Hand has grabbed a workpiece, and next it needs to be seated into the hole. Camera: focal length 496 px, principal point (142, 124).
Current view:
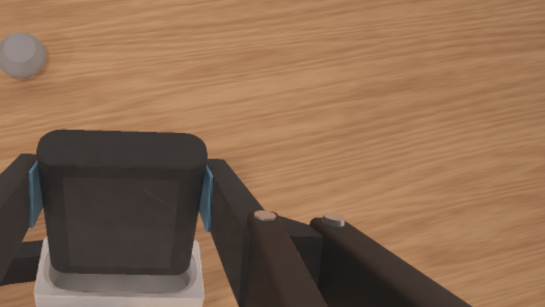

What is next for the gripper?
It's lined up and straight, so slide it straight in.
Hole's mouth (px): (120, 266)
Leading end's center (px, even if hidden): (120, 256)
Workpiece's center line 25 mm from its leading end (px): (121, 210)
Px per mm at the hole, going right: 2.7
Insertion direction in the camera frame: [-0.04, 0.78, 0.63]
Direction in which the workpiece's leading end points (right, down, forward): [-0.04, 0.78, 0.63]
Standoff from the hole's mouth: 6.1 mm
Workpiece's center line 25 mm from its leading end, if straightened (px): (121, 210)
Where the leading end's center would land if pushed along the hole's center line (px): (120, 266)
